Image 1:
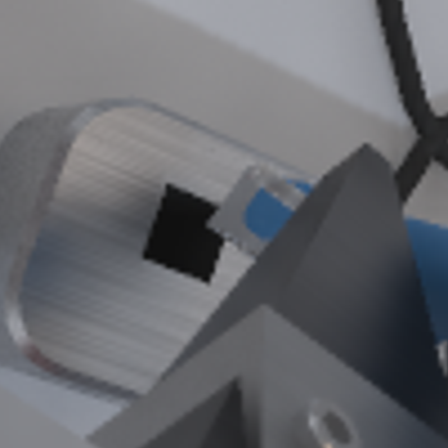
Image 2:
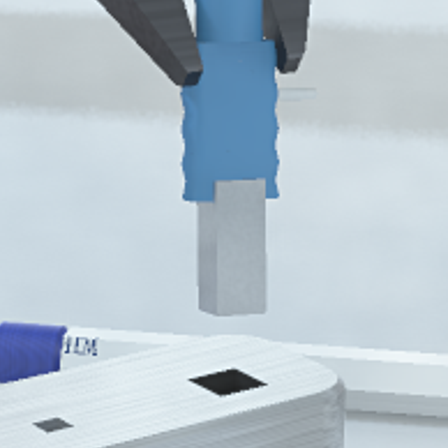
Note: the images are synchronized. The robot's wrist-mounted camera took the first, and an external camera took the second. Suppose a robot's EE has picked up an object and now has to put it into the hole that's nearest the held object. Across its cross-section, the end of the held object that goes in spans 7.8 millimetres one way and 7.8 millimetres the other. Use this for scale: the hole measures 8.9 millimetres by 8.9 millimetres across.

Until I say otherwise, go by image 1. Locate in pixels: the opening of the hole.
(188, 234)
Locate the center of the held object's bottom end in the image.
(254, 215)
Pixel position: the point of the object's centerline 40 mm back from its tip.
(406, 269)
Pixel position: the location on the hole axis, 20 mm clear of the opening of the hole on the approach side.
(274, 234)
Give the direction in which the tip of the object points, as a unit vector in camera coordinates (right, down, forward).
[-0.48, -0.12, 0.87]
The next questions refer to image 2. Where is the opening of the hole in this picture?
(227, 382)
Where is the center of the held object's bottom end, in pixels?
(232, 311)
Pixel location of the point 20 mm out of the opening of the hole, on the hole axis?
(228, 255)
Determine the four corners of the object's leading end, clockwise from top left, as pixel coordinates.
(198, 310), (246, 306), (266, 313), (217, 317)
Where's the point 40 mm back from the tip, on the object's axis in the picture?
(229, 41)
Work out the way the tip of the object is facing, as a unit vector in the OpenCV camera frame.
[0.00, 0.99, 0.13]
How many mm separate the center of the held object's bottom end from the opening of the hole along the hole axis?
12 mm
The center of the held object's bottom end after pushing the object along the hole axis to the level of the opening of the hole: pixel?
(231, 388)
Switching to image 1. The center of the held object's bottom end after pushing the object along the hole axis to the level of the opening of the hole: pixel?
(203, 216)
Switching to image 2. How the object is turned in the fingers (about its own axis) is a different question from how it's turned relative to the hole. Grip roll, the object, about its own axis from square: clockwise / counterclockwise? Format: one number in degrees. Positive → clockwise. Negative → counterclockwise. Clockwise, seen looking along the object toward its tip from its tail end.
-1
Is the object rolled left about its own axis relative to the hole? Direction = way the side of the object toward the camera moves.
Yes
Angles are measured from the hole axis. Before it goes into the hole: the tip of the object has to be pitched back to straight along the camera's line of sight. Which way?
Away from the lens
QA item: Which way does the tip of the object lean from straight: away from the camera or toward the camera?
The tip leans 11° toward the camera.
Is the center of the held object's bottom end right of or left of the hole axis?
Right
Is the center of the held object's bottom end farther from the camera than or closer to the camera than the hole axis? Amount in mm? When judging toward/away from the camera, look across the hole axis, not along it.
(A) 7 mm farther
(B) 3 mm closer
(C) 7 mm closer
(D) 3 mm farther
B
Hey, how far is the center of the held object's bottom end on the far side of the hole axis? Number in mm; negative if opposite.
-3
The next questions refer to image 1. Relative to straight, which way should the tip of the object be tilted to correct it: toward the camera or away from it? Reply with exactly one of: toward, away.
toward
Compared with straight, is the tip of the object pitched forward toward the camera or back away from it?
The tip is pitched back away from the camera.
